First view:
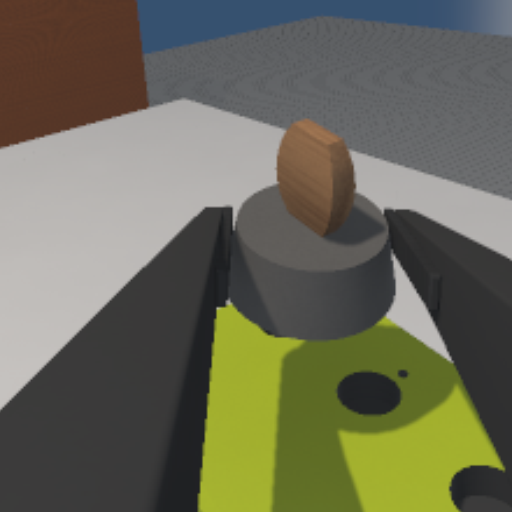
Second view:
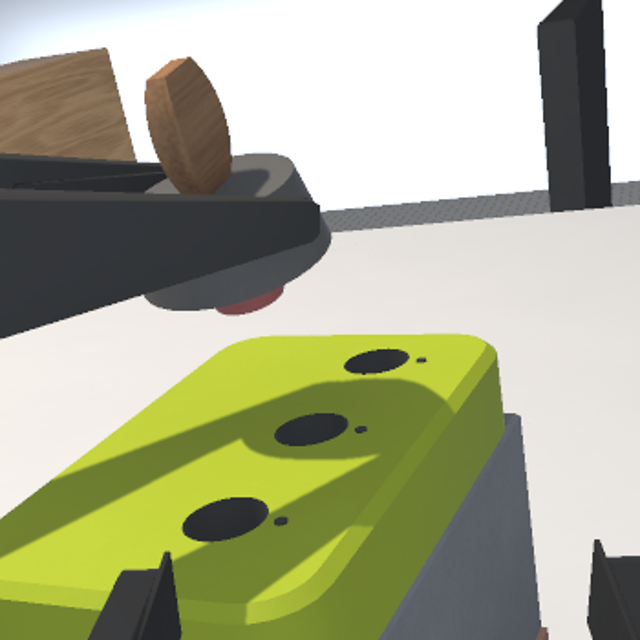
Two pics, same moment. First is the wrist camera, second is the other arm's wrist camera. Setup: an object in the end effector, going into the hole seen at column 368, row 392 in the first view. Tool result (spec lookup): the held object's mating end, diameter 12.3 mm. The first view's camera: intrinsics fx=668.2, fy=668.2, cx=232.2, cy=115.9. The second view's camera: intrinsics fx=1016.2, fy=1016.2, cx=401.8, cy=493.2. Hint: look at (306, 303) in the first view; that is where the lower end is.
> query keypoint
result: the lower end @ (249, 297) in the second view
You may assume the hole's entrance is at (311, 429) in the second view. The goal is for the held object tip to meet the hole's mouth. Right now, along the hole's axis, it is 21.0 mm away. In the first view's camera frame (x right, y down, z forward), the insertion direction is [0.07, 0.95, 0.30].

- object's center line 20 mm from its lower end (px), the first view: (311, 216)
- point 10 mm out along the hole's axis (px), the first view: (368, 349)
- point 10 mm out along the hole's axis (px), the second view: (299, 373)
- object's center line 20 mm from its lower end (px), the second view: (208, 181)
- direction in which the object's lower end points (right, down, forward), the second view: [0.23, 0.77, 0.60]
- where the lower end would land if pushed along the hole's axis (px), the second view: (275, 412)
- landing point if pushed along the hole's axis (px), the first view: (310, 395)
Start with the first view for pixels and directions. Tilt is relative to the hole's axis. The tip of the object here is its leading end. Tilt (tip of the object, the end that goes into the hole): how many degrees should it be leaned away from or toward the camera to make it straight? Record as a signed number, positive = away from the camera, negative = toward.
-9.0°
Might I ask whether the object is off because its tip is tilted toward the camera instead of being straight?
No
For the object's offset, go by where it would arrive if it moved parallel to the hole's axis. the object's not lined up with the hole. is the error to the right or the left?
to the left
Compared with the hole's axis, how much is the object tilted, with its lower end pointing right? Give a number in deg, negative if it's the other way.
-5.2
